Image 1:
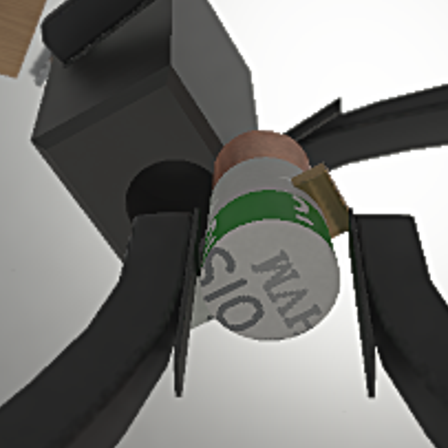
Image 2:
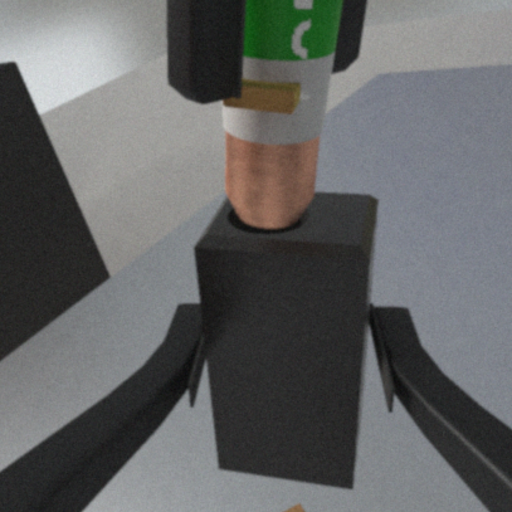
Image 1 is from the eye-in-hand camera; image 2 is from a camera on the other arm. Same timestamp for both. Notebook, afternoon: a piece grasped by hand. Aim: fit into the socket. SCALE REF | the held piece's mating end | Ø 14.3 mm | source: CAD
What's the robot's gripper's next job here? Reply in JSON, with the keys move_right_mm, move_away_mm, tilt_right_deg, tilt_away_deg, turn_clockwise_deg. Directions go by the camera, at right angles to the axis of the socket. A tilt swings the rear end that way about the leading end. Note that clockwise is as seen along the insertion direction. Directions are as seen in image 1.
{"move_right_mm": -13.8, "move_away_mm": 11.7, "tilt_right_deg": 2, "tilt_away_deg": 4, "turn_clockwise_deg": 0}
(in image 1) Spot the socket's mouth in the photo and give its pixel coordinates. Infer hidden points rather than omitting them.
[175, 203]
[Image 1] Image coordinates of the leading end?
[260, 162]
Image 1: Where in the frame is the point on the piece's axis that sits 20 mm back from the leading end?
[266, 224]
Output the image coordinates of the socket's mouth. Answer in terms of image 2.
[268, 215]
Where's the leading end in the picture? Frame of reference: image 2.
[268, 213]
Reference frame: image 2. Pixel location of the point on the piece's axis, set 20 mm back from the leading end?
[275, 90]
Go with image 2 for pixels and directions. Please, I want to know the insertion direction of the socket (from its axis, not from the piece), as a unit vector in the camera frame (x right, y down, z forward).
[0.04, 0.83, 0.56]
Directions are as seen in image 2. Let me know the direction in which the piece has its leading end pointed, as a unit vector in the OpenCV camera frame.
[-0.04, 0.81, 0.58]
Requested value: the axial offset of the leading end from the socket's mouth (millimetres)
9.0 mm
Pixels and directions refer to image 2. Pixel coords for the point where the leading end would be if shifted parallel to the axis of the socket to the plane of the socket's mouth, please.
[270, 260]
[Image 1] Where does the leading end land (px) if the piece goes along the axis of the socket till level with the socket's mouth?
[257, 135]
